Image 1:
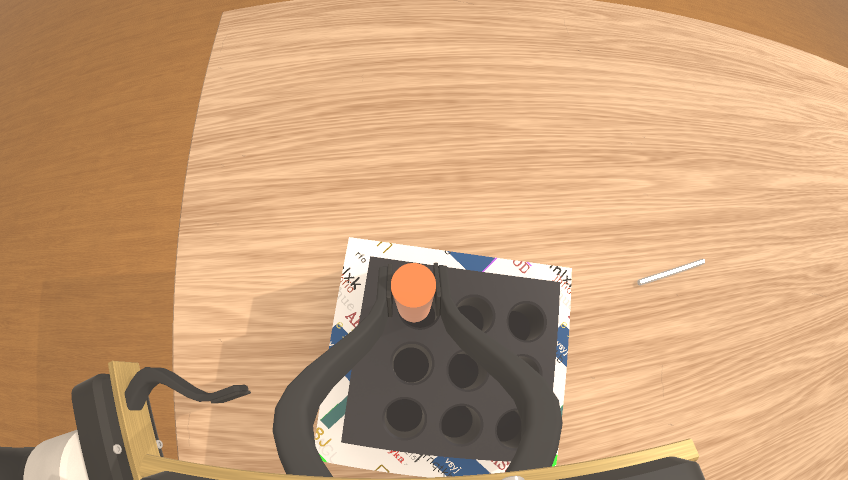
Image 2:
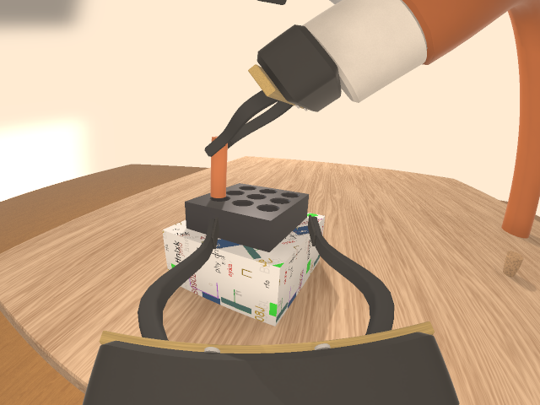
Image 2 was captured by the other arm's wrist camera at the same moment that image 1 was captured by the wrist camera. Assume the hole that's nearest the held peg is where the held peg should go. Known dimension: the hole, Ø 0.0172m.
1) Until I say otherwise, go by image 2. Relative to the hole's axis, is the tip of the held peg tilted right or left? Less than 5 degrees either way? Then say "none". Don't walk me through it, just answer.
none
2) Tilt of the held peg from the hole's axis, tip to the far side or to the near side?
far side
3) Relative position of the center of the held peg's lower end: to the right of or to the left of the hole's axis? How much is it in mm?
left, 1.6 mm
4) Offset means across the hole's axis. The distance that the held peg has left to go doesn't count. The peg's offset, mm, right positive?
-1.6 mm
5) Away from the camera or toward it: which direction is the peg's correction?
Away from the camera.
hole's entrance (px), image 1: (419, 308)
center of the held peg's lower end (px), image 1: (414, 306)
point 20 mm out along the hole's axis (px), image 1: (421, 299)
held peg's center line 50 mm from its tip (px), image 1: (413, 286)
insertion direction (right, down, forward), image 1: [-0.05, 0.32, 0.95]
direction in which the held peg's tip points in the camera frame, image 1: [-0.02, 0.28, 0.96]
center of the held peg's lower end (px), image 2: (218, 195)
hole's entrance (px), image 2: (220, 198)
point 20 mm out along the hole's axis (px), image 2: (219, 176)
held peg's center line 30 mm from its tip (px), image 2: (218, 162)
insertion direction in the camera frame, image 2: [-0.04, 0.96, 0.29]
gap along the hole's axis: 3.2 mm
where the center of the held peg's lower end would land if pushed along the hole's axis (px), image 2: (218, 199)
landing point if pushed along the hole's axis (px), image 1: (413, 307)
